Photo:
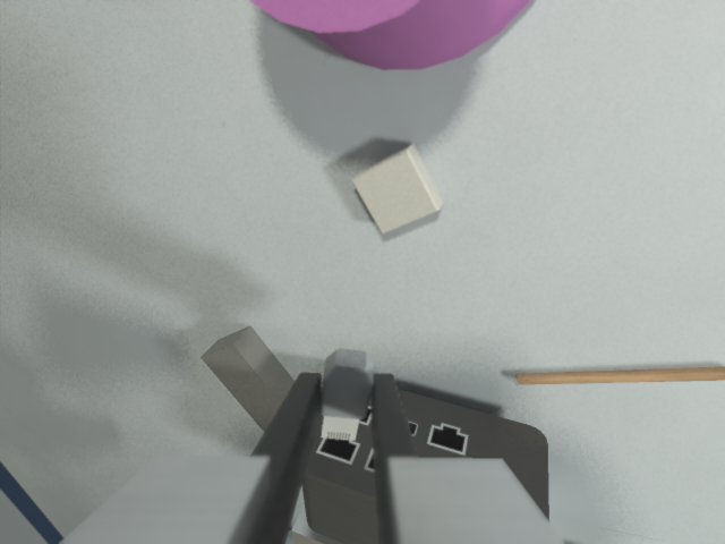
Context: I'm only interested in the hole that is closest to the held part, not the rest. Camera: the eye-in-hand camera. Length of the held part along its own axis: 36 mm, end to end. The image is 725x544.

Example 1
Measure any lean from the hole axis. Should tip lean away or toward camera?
toward

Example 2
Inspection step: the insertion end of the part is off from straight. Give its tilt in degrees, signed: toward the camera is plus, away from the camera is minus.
-4°

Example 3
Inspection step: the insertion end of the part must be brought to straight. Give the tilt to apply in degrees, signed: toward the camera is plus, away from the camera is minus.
4°

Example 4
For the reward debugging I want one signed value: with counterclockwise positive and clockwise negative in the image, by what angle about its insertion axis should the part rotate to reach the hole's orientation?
-20°

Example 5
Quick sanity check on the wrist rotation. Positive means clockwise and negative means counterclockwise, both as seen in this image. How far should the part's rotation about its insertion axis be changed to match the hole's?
20°

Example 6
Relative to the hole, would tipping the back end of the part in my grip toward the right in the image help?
No

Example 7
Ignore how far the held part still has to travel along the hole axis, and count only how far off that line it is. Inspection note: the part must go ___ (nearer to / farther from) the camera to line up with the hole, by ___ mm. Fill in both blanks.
Farther from, 3 mm

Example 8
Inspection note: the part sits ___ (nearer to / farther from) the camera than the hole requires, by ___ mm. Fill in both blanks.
Nearer to, 3 mm

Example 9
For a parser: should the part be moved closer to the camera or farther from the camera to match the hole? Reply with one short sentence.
It should be moved farther from the camera.
